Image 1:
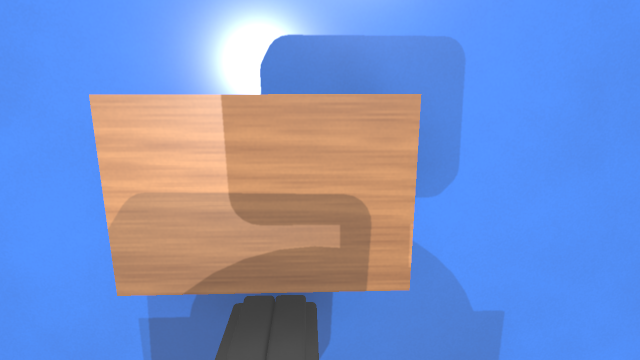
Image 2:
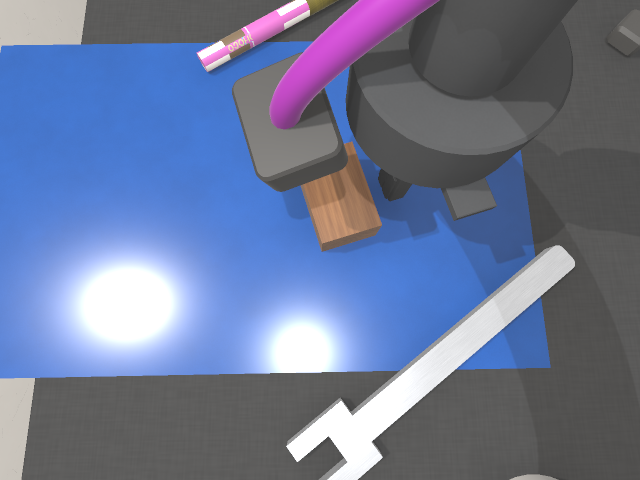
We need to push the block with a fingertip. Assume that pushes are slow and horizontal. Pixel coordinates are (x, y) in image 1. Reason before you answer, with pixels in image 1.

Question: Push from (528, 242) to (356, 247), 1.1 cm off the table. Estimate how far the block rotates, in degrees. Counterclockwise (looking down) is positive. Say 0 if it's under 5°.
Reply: Center of mass: (269, 182)
Looking along the push, its line passes 2.1 cm left of the center of mass.
Pushing on the left turns it clockwise.
Answer: -15
